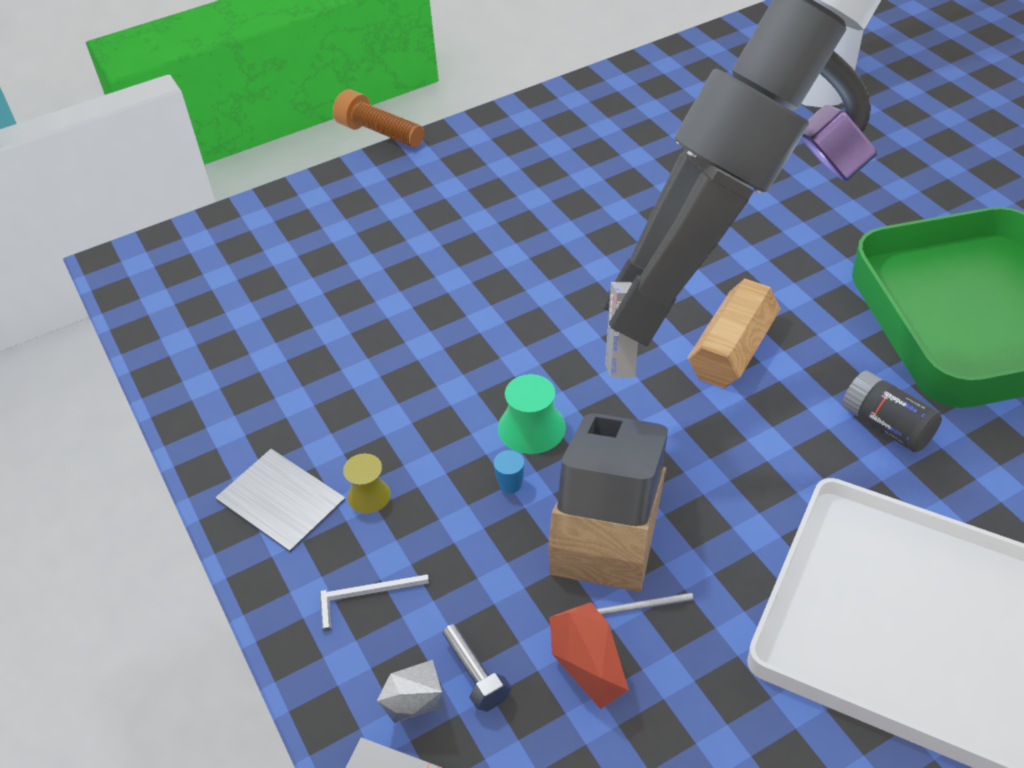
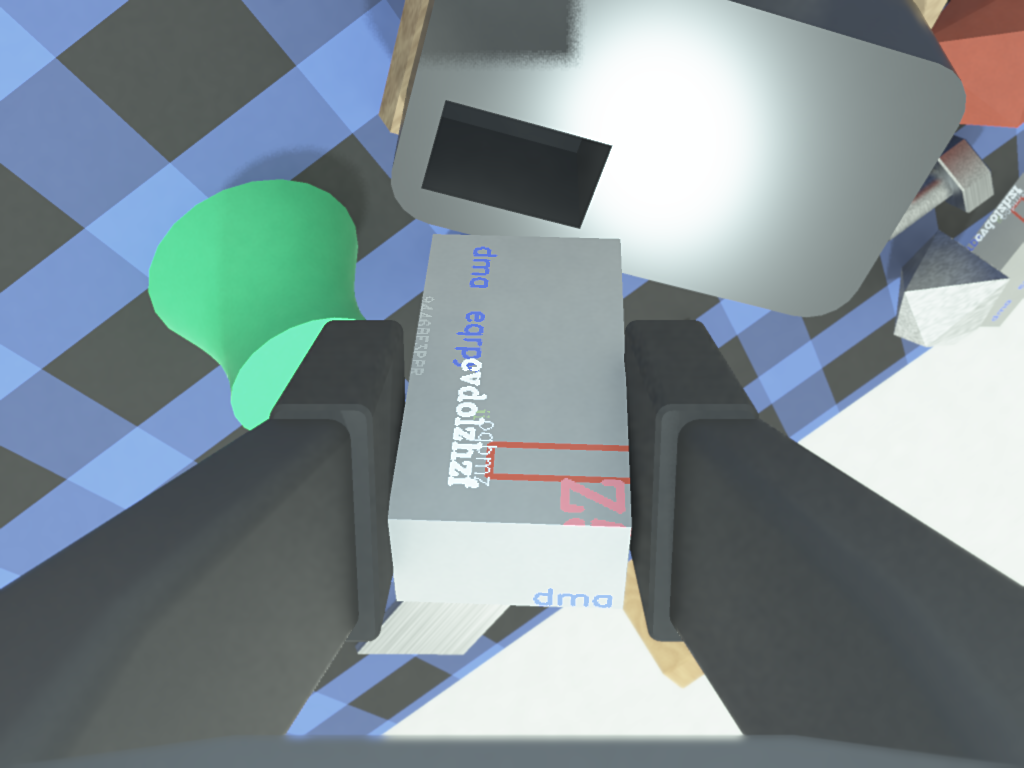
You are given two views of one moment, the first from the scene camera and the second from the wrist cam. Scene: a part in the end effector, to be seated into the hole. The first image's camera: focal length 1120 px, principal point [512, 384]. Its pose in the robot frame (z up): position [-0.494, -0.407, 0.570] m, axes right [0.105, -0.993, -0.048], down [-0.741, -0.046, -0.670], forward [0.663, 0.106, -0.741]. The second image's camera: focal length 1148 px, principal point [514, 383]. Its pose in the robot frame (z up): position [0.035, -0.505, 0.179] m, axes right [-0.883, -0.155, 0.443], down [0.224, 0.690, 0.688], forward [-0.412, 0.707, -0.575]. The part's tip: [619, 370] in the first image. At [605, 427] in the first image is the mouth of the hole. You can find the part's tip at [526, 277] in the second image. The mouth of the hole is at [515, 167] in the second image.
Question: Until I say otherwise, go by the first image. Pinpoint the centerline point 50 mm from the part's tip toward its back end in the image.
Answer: [626, 289]
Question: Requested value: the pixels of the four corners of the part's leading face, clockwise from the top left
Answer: [605, 363], [628, 364], [635, 378], [610, 377]
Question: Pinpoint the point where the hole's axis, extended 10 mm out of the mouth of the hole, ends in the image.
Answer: [607, 411]
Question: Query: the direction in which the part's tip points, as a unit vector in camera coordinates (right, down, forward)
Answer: [-0.04, 0.95, 0.32]
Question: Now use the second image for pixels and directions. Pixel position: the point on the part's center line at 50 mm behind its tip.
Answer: [509, 557]
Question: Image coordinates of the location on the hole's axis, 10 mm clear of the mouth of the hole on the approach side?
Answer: [514, 199]
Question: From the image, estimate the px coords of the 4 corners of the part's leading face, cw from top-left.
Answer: [432, 233], [620, 238], [614, 319], [437, 314]
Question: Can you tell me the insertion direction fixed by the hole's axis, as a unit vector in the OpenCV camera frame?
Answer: [0.02, -0.66, 0.75]
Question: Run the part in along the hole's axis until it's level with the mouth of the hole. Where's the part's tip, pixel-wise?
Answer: [528, 143]
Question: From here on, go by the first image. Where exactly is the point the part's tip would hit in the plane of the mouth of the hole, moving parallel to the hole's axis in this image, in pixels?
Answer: [613, 428]
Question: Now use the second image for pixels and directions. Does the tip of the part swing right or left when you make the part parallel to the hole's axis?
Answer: left
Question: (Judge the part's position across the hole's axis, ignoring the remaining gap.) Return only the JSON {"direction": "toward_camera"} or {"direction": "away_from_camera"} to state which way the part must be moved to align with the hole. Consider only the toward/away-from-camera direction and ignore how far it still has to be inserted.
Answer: {"direction": "away_from_camera"}
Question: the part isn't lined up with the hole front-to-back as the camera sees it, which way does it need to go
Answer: back, away from the camera
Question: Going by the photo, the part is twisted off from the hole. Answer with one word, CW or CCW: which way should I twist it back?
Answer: CW
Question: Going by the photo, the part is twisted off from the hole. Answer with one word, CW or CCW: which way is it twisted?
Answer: CCW
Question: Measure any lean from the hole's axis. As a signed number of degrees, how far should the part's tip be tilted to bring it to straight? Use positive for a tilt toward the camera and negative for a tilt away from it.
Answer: -1.8°
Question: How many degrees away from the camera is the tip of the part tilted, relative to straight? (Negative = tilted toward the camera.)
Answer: -1.8°
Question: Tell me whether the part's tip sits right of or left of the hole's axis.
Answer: right
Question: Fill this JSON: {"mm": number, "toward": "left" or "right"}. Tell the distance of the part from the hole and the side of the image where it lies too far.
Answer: {"mm": 2.1, "toward": "right"}
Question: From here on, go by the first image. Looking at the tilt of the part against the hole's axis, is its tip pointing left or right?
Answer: right
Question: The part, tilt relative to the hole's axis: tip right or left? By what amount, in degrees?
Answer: right, 2.0°
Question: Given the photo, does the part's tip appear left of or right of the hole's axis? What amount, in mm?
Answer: right, 4.8 mm
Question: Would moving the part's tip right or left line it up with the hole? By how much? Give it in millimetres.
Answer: left, 4.8 mm
